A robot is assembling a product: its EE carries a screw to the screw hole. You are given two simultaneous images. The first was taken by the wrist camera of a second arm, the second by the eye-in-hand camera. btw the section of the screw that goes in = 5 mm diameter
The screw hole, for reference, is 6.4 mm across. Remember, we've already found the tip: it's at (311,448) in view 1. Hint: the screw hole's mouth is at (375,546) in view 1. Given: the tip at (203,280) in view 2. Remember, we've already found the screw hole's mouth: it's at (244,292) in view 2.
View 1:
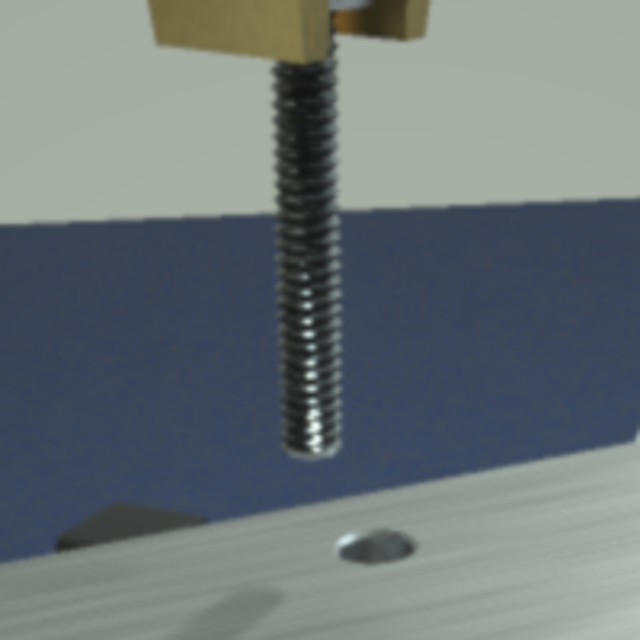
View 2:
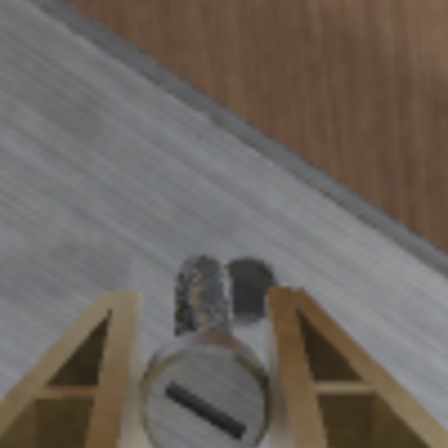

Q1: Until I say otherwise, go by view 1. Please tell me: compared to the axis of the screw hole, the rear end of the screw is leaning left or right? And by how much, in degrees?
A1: right, 3°
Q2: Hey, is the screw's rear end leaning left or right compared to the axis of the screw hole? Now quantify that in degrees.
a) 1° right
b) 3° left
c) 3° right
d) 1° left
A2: c
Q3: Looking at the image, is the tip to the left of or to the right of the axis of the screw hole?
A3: left
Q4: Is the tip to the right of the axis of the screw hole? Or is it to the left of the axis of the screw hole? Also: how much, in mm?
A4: left, 4.9 mm
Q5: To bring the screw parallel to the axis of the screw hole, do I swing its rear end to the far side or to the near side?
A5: far side
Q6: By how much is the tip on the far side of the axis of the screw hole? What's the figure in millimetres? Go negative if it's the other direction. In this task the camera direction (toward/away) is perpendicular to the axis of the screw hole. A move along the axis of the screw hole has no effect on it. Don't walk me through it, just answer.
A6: -1.4
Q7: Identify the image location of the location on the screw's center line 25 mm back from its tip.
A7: (305,114)
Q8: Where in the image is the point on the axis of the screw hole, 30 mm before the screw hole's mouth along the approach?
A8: (357,171)
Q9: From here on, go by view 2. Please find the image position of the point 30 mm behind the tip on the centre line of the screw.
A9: (205,382)
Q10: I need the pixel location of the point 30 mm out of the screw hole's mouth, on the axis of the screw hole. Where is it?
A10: (254,366)
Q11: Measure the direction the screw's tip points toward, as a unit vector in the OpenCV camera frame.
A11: [-0.03, -0.32, 0.95]
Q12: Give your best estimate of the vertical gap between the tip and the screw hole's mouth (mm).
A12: 9.4 mm
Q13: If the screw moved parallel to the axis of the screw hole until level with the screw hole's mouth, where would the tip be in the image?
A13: (202,261)
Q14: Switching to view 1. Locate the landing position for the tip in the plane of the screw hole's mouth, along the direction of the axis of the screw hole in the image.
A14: (319,556)
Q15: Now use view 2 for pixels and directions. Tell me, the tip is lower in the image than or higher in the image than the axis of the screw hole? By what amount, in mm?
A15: higher, 3.1 mm
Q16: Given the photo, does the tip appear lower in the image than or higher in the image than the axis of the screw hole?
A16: higher
